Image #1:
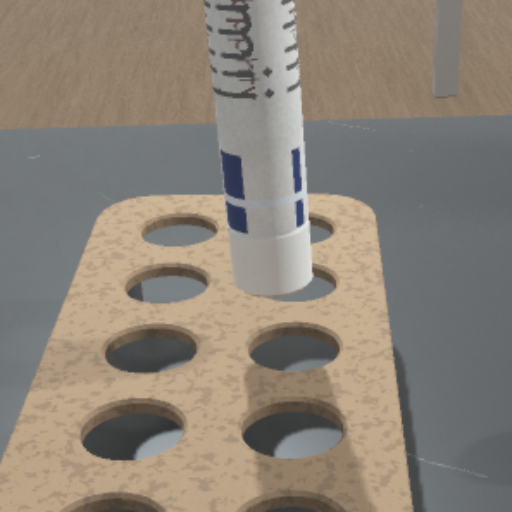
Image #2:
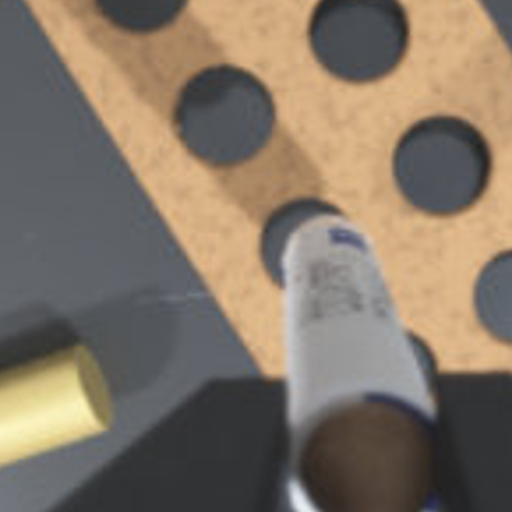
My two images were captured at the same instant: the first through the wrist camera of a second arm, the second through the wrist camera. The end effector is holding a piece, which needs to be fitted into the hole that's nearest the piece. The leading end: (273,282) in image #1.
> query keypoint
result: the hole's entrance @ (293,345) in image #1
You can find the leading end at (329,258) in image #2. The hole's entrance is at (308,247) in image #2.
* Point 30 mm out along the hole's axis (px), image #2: (302,281)
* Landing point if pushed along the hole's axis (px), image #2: (330,244)
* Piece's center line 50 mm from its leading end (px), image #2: (341,325)
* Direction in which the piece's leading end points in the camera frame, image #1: [0.05, 0.86, 0.51]

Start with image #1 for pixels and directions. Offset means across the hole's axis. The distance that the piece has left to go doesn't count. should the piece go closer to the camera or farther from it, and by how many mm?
closer to the camera, 2 mm
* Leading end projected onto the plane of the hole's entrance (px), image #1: (275,341)
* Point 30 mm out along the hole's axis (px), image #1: (290,207)
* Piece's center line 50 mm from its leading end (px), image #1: (251,23)

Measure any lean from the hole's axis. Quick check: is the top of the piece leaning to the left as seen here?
Yes.

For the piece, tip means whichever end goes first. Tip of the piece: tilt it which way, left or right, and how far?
3° to the left
